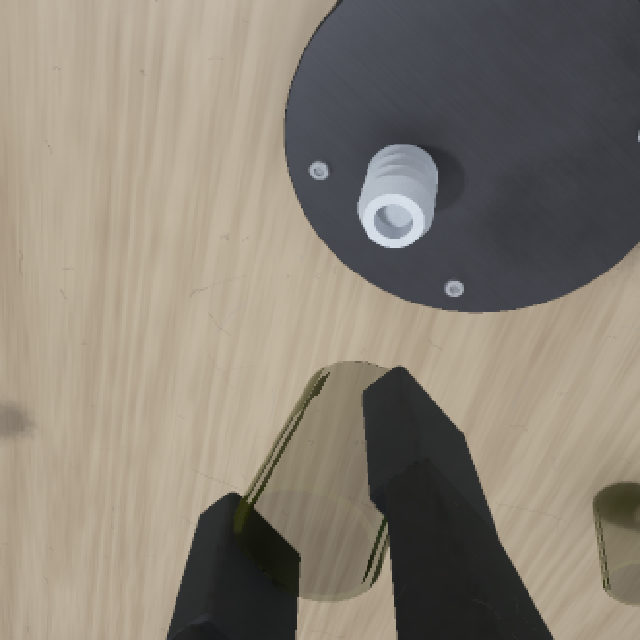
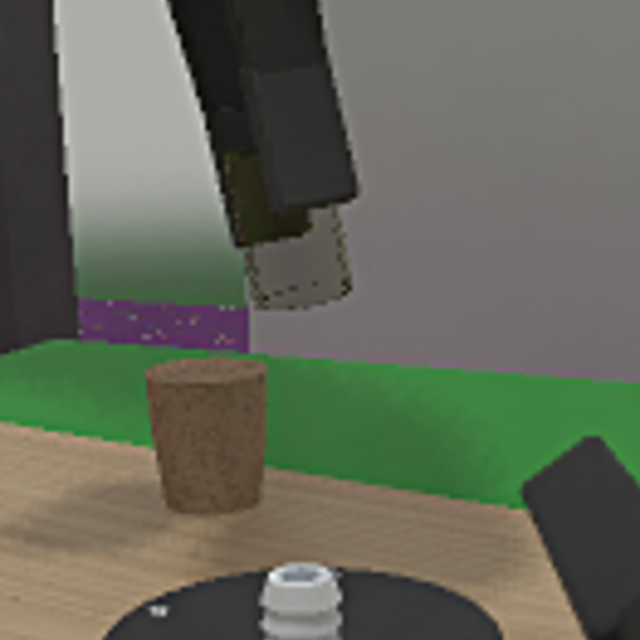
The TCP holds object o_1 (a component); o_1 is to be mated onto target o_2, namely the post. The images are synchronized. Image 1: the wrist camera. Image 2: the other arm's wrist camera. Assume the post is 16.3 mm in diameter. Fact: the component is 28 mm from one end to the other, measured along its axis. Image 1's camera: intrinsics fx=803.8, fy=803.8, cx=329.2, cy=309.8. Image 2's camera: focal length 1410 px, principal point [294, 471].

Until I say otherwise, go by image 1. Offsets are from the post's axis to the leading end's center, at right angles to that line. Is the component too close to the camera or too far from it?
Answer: Too far
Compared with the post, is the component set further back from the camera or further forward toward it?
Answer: Further back
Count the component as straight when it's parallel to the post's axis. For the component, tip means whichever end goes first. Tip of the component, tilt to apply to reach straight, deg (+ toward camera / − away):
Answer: 6°
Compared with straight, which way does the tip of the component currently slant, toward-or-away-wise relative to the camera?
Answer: Away from the camera
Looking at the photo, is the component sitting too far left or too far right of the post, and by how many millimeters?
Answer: Too far right, 1.4 mm
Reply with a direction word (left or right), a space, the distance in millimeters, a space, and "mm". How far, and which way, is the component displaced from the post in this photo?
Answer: right 1.4 mm
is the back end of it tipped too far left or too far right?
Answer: left
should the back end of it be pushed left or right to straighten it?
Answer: right
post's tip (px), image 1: [393, 221]
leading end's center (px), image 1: [362, 413]
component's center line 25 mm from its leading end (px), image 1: [314, 526]
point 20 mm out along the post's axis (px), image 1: [382, 272]
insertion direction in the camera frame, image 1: [0.16, -0.57, 0.81]
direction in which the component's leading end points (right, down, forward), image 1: [0.28, -0.45, 0.85]
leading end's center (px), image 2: [304, 296]
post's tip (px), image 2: [300, 575]
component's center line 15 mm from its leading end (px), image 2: [288, 218]
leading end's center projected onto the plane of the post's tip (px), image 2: [313, 575]
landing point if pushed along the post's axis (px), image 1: [397, 232]
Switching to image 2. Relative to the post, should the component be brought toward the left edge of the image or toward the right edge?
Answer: It should be brought toward the left edge.
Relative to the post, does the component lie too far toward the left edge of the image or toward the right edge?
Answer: It lies too far toward the right edge.
